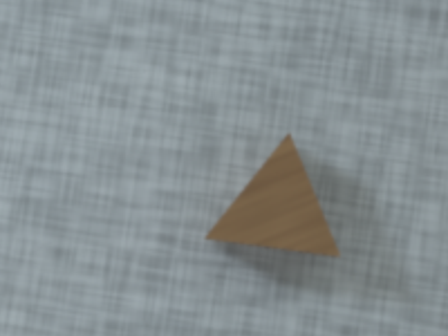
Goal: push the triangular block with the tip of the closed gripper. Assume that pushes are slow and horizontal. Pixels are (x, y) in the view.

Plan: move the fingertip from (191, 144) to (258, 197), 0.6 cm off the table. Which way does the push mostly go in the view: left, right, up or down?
right

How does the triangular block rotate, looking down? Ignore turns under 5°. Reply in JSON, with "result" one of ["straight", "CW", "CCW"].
{"result": "straight"}
